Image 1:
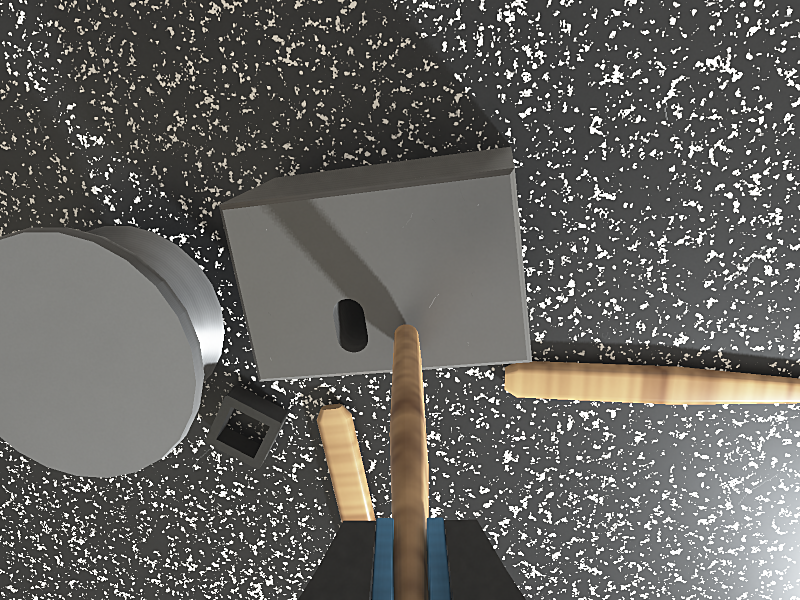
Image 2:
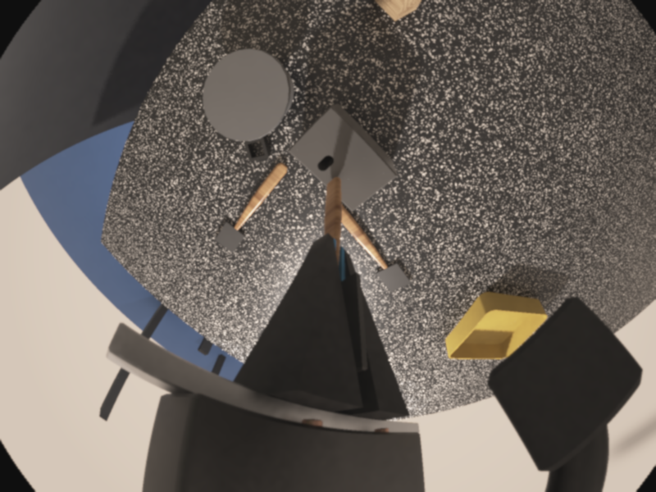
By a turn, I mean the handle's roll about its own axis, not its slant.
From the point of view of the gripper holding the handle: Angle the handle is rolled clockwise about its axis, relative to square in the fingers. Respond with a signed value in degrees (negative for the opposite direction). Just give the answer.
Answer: -6
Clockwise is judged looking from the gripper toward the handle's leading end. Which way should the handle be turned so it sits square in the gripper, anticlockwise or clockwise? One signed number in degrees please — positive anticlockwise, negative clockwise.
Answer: -6
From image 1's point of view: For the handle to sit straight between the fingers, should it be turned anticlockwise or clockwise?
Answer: clockwise
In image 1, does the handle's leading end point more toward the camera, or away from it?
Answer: away
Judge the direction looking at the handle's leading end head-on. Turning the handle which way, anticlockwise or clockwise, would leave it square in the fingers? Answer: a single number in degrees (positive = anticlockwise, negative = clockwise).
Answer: 6
